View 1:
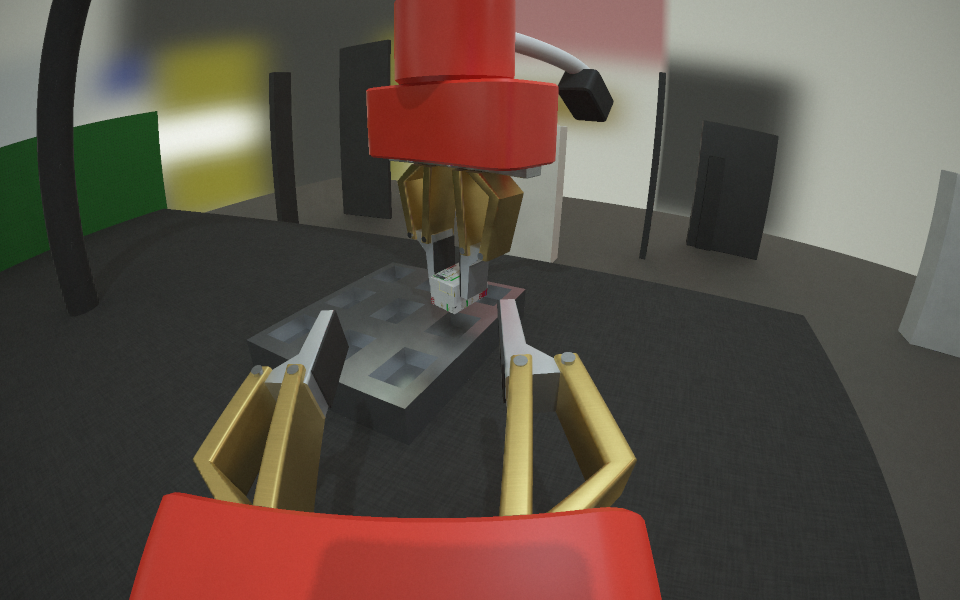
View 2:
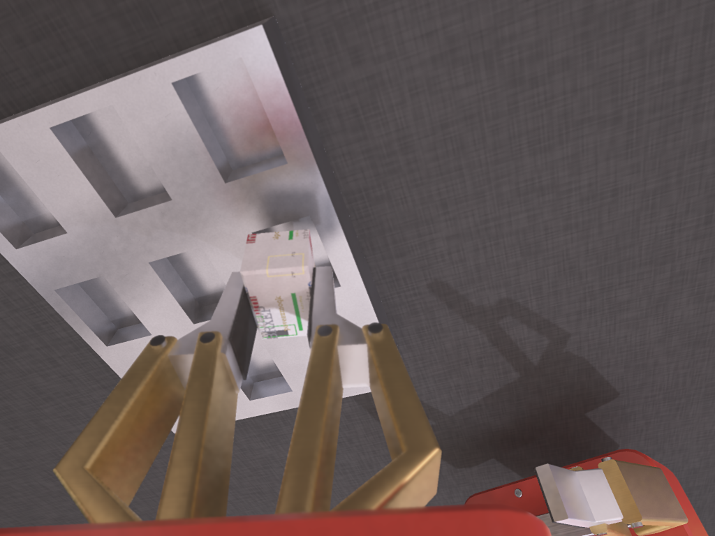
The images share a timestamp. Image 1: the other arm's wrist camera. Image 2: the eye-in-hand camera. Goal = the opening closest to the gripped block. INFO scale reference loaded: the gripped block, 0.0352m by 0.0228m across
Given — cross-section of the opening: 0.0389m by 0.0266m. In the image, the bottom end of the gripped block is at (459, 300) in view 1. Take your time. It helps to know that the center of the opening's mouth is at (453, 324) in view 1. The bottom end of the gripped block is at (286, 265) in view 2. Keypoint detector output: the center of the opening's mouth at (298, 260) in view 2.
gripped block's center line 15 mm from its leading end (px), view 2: (284, 291)
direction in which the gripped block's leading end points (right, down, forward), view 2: [-0.06, -0.65, 0.75]
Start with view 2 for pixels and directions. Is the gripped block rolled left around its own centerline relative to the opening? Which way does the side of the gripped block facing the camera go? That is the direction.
no
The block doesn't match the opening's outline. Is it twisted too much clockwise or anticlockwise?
clockwise
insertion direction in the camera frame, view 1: [-0.03, 0.90, 0.43]
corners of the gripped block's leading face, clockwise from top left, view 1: (433, 304), (464, 287), (485, 295), (454, 314)
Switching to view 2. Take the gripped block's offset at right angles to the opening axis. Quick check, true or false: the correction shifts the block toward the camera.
False
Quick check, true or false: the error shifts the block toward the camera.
True
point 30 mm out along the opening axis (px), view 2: (290, 304)
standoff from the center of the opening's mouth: 1.63 cm
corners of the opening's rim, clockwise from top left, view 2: (251, 232), (310, 215), (341, 286), (287, 300)
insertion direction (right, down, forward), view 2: [-0.01, -0.58, 0.81]
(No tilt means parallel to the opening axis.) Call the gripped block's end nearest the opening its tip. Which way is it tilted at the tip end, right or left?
left
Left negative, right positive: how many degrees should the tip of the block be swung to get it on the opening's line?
4°
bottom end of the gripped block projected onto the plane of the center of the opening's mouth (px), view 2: (291, 244)
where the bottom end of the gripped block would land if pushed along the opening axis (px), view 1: (459, 319)
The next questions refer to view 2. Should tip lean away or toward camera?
away
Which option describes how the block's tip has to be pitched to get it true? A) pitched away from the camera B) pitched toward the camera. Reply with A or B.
A
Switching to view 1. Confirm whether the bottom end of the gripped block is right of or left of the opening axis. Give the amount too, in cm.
0.48 cm right
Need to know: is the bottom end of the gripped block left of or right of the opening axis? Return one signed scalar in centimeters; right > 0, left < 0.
0.48
